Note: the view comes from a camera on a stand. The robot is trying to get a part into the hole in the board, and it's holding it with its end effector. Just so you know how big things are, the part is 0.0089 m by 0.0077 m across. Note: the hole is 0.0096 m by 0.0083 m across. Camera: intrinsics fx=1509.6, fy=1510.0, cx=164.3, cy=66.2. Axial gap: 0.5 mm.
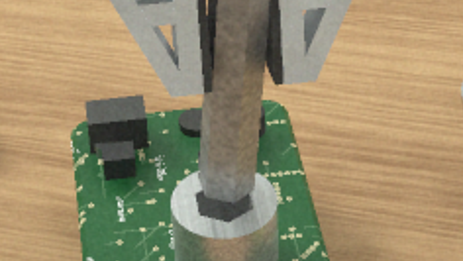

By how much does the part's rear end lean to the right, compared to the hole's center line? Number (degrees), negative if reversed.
5
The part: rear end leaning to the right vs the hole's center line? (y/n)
yes
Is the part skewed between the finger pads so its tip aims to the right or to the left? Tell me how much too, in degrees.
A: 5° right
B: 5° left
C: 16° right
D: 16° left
B
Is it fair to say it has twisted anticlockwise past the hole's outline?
Yes
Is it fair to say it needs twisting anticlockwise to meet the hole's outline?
No
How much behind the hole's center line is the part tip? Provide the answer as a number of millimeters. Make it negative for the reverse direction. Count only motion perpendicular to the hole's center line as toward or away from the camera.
2.8
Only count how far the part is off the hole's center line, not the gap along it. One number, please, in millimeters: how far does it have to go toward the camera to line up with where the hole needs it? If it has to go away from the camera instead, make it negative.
+2.8 mm
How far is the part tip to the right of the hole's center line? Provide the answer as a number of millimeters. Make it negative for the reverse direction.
0.4
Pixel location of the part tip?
x=226, y=186
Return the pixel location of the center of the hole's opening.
x=224, y=201
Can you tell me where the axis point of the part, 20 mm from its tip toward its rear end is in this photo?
x=233, y=84
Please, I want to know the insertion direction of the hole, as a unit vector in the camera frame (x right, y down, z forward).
[0.05, 0.79, 0.61]
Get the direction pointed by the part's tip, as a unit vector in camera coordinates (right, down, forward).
[-0.03, 0.79, 0.61]
